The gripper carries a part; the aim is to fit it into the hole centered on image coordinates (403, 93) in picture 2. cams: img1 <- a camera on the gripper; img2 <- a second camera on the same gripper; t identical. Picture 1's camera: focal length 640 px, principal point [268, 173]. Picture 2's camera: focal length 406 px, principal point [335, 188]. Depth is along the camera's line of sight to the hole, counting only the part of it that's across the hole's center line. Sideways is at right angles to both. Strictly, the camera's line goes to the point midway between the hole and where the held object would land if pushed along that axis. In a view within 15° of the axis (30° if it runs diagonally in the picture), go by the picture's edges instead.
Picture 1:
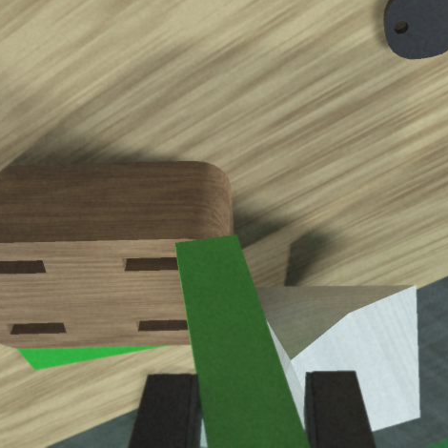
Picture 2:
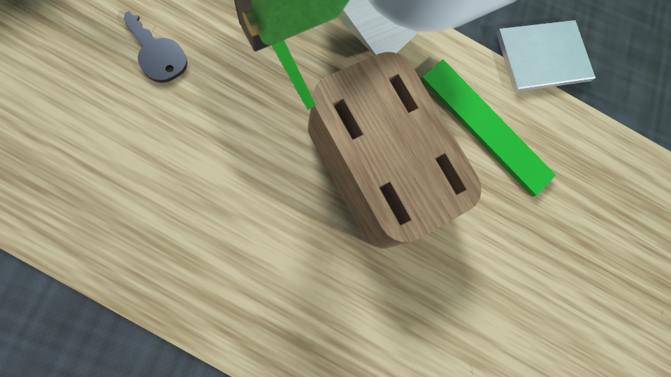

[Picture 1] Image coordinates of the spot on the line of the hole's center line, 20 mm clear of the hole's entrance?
[158, 380]

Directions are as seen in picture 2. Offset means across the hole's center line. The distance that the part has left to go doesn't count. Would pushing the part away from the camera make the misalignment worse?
No

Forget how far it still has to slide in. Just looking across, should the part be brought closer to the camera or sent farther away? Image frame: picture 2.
farther away

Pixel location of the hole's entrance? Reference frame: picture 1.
[165, 325]

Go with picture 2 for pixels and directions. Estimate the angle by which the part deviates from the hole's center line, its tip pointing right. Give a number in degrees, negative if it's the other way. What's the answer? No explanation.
17.9

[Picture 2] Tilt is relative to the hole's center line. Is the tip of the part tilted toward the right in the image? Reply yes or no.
yes

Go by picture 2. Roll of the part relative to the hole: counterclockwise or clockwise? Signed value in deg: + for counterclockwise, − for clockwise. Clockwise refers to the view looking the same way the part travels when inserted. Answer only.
-0.6

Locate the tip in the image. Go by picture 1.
[206, 244]

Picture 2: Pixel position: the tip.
[303, 92]

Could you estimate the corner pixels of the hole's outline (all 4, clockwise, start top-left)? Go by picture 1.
[135, 320], [193, 319], [194, 330], [137, 331]

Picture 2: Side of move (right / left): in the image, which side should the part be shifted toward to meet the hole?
Right

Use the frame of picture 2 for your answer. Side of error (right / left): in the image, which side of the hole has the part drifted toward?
Left

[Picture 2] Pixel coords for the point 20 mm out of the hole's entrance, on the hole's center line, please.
[418, 70]

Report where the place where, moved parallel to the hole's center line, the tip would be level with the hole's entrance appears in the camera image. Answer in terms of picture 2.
[302, 98]

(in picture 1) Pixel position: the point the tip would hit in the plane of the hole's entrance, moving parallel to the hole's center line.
[207, 230]

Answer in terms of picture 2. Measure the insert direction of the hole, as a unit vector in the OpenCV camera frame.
[-0.13, 0.22, 0.97]

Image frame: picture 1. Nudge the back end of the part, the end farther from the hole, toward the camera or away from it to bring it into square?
Away from it

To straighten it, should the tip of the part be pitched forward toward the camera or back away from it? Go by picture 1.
The tip should be pitched forward toward the camera.
